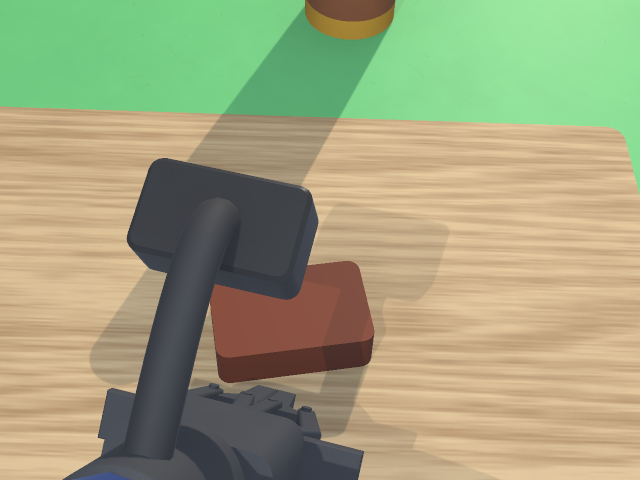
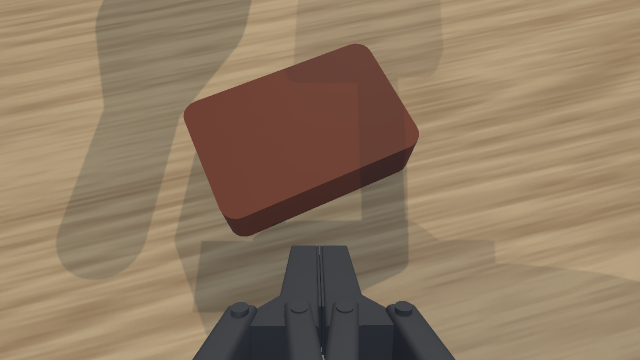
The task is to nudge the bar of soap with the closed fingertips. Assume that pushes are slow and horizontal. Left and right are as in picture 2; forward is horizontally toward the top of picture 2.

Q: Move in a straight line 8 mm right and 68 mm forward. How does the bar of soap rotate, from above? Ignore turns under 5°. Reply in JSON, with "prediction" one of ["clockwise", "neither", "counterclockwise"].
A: {"prediction": "counterclockwise"}
